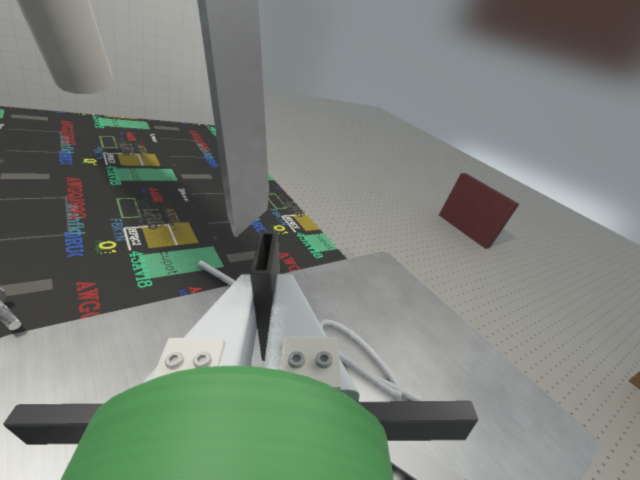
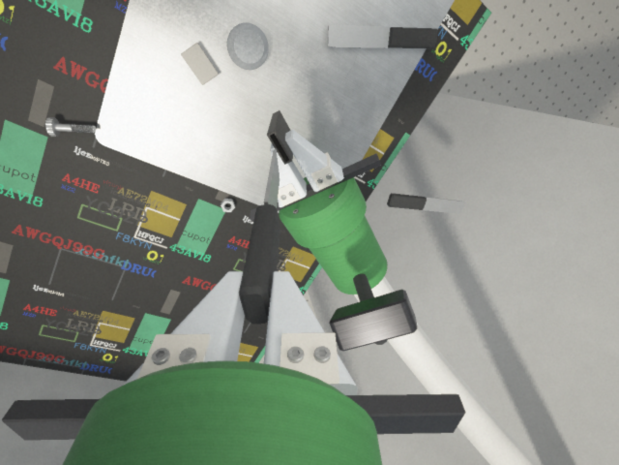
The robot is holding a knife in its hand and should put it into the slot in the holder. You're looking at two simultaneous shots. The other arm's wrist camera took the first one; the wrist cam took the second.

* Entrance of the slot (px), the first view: (264, 250)
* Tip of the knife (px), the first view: (251, 221)
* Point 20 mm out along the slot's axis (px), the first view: (260, 204)
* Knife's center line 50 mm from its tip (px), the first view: (236, 59)
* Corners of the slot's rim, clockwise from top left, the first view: (263, 233), (273, 233), (266, 270), (255, 270)
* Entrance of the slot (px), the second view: (279, 148)
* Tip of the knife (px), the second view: (277, 161)
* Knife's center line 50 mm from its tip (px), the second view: (272, 196)
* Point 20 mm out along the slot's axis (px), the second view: (277, 159)
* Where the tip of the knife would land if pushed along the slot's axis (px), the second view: (278, 153)
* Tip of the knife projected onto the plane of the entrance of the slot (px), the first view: (255, 255)

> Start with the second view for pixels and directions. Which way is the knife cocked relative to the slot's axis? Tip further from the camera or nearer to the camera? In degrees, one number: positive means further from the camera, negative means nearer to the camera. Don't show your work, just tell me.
1

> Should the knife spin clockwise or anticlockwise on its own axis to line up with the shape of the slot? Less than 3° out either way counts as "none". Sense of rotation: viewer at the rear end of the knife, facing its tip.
Anticlockwise

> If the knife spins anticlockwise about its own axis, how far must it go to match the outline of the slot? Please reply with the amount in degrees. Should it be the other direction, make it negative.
23

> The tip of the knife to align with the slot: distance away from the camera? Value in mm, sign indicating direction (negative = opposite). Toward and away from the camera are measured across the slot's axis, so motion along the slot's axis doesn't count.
-4.4

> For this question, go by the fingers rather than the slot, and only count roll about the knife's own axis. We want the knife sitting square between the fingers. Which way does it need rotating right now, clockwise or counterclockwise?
It needs rotating clockwise, by 4°.

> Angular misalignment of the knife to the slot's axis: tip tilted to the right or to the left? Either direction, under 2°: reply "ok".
ok

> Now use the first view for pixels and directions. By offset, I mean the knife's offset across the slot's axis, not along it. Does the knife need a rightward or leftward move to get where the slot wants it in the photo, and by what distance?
Rightward, 3.6 mm

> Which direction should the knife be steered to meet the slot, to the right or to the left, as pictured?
It should be steered to the right.
